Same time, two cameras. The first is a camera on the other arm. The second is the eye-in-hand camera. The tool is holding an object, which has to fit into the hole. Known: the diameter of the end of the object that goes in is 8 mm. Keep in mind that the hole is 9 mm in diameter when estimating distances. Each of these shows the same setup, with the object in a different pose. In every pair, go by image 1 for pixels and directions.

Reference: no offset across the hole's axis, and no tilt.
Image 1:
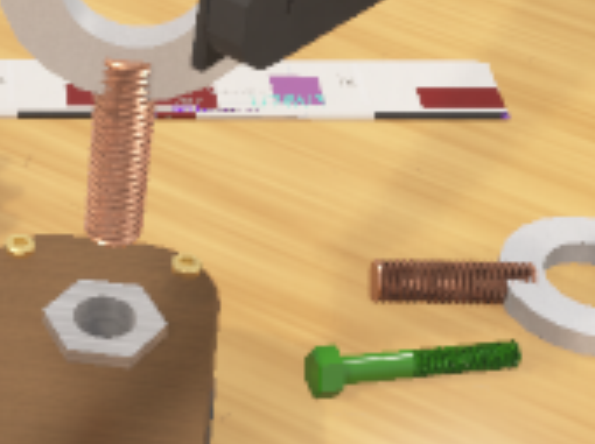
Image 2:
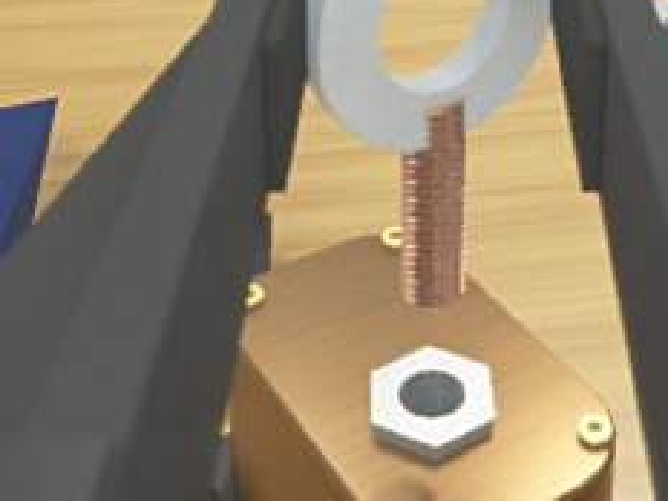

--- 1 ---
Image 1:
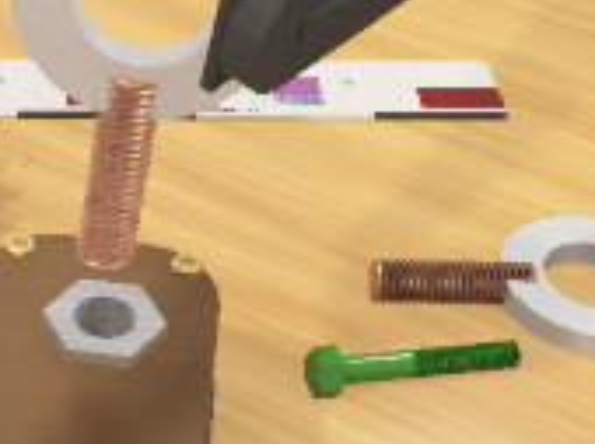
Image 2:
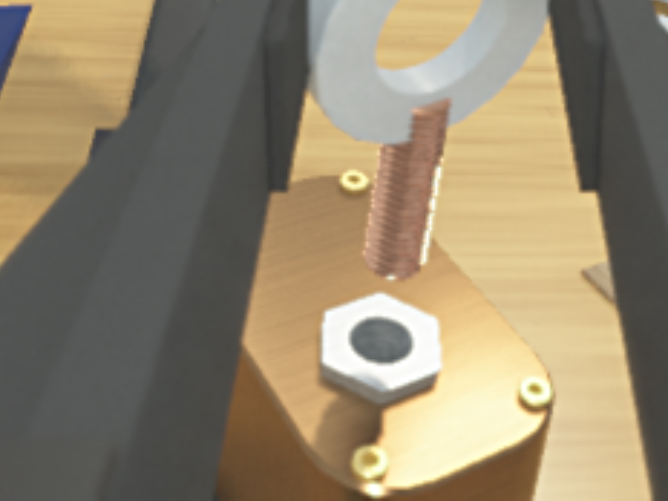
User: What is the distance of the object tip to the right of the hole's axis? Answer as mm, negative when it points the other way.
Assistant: -1

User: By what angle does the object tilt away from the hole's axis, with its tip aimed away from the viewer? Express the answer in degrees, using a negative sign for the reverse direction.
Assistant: -5
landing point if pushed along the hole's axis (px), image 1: x=98, y=321
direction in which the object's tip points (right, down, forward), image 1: [-0.11, 0.74, 0.66]

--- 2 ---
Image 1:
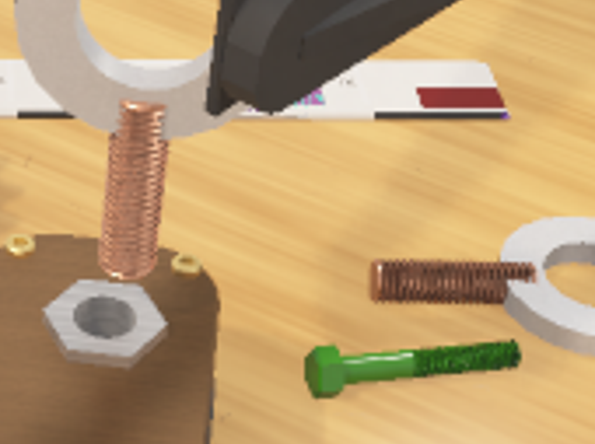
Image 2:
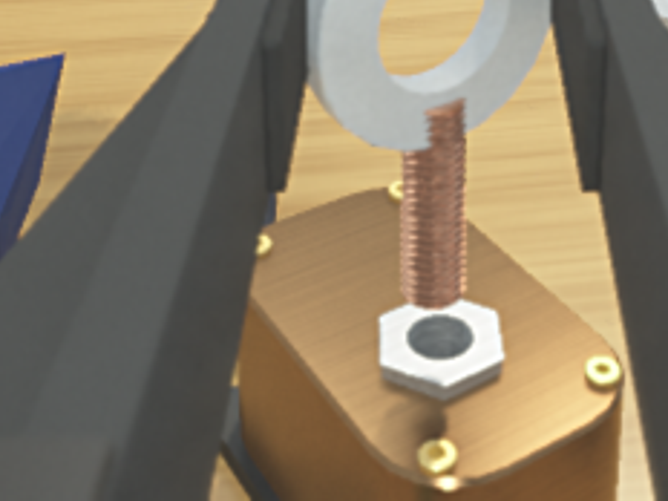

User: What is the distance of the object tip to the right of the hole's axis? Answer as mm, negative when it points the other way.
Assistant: +2

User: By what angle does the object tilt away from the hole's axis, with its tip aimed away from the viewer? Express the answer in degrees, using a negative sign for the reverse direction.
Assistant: 0
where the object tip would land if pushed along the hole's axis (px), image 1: x=121, y=311
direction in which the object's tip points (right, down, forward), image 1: [-0.04, 0.69, 0.72]
